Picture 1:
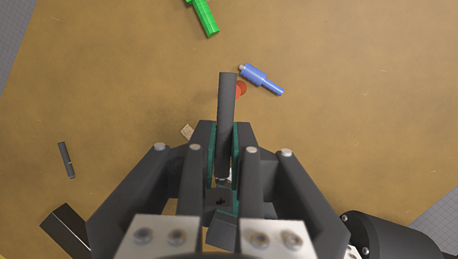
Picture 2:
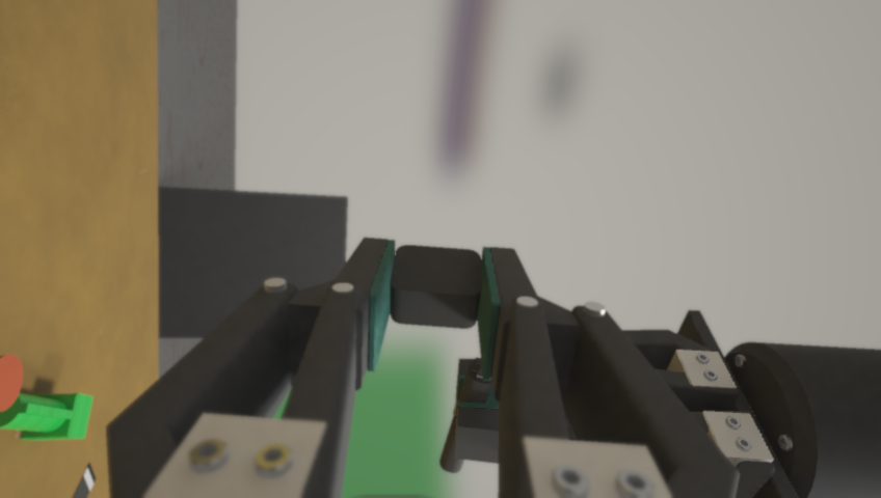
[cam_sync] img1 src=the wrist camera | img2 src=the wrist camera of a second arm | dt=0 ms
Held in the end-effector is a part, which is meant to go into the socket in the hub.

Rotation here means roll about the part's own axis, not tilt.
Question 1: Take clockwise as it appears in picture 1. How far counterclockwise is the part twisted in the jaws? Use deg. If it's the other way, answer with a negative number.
10
